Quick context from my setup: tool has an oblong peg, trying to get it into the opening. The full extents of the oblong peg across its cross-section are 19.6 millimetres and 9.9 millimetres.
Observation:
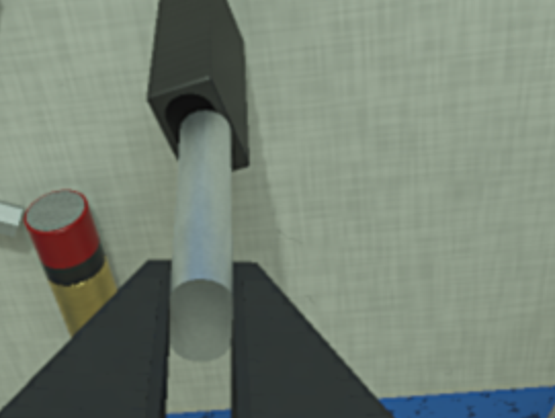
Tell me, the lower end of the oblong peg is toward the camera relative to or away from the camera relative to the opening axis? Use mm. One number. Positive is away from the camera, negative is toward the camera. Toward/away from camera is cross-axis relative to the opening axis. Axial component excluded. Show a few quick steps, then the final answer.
Tip at (204, 150), opening at (199, 133)
Gap along the axis ≈ 0.1 mm
Pushed straight in, it lands at (204, 150)
Its miss has a component of 16.6 px away from the camera
Scale that way ≈ 4.01 px/mm
Offset = 16.6 / 4.01 = 4.1 mm
Final answer: 4.1
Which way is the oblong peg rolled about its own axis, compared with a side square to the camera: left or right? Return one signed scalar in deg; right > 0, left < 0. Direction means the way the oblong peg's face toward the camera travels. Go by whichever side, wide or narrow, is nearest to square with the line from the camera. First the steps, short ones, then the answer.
Across its tip, its midline runs from (180, 150) to (229, 151)
Square to the camera, that would run from (180, 150) to (229, 151)
So it's rolled about 0°
Final answer: 0
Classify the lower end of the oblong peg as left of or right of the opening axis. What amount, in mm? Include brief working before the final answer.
Tip at (204, 150), opening at (199, 133)
Gap along the axis ≈ 0.1 mm
Pushed straight in, it lands at (204, 150)
Its miss has a component of 6.1 px right
Scale that way ≈ 4.99 px/mm
Offset = 6.1 / 4.99 = 1.2 mm
Final answer: 1.2 mm right
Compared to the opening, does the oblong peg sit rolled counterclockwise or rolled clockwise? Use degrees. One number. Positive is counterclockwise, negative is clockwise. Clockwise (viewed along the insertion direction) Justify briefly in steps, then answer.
Across its tip, its midline runs from (180, 150) to (229, 151)
Matched to the opening, that would run from (182, 157) to (227, 144)
So it's rolled about 22° clockwise
Final answer: -22
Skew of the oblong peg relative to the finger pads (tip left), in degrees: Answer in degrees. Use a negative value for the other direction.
0
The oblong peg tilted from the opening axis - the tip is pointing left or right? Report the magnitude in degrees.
0°
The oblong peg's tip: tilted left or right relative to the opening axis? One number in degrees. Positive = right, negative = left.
0
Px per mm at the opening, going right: 5.0
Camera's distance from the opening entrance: 17.1 cm
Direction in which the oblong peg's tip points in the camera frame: [0.02, -0.60, 0.80]
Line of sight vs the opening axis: 36°
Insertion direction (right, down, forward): [0.02, -0.60, 0.80]
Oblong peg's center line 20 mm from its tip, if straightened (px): (203, 216)
